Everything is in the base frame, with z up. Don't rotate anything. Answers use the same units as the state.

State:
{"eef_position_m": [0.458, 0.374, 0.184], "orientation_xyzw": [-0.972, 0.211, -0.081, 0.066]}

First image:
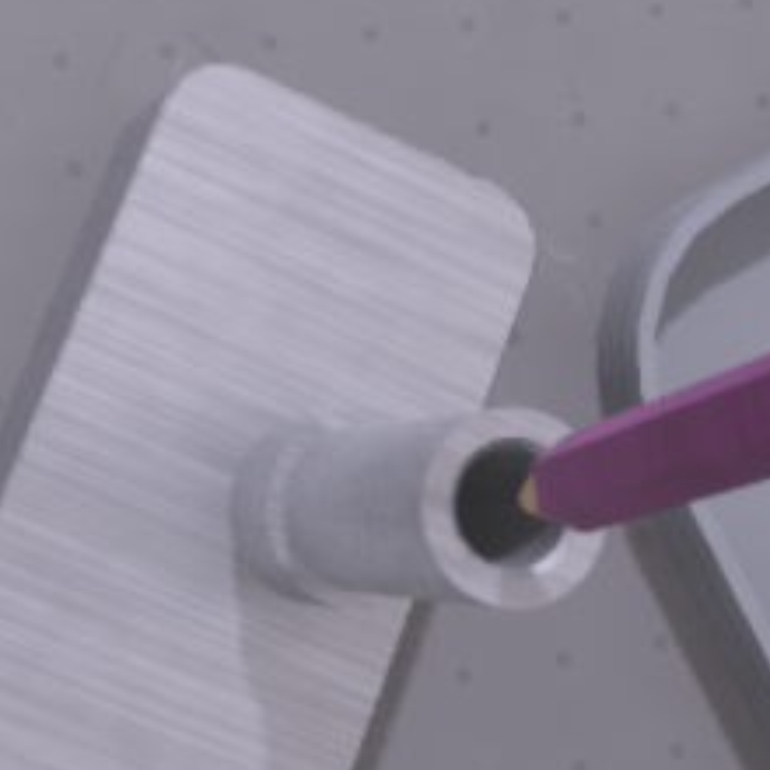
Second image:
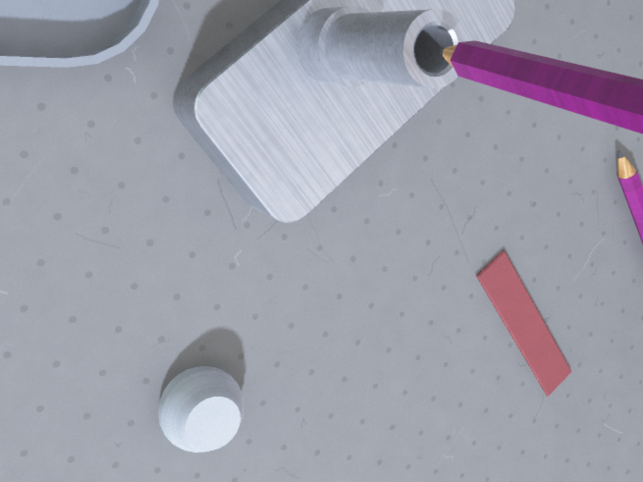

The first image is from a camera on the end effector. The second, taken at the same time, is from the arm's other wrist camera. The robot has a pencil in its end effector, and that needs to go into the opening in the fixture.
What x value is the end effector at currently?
0.458
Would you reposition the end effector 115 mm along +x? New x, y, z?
[0.573, 0.374, 0.184]
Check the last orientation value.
[-0.972, 0.211, -0.081, 0.066]
